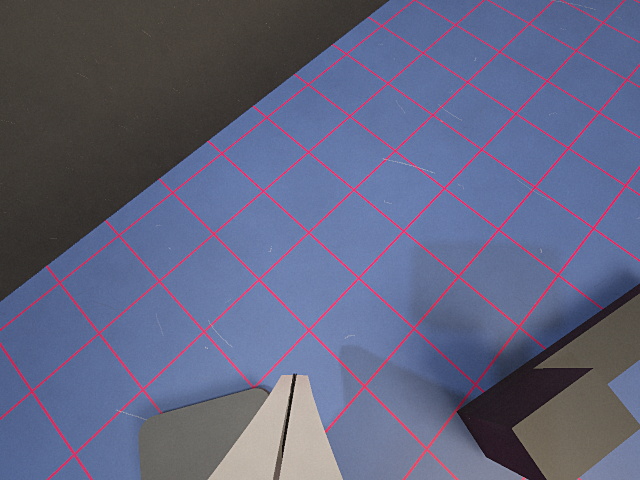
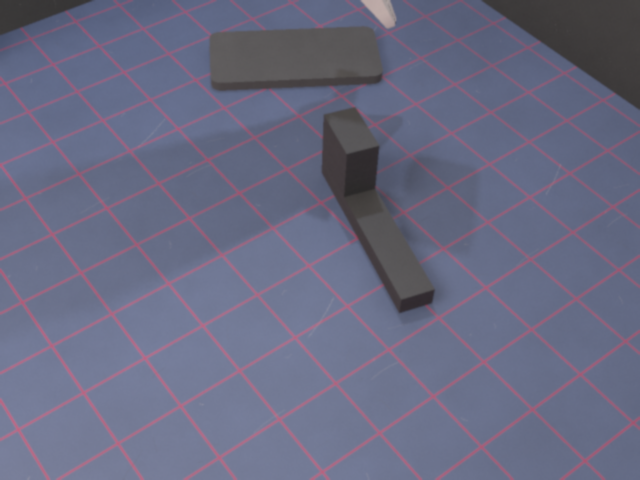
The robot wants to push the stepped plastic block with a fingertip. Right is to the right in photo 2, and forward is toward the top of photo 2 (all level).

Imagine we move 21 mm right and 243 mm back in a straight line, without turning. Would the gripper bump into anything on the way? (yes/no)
no
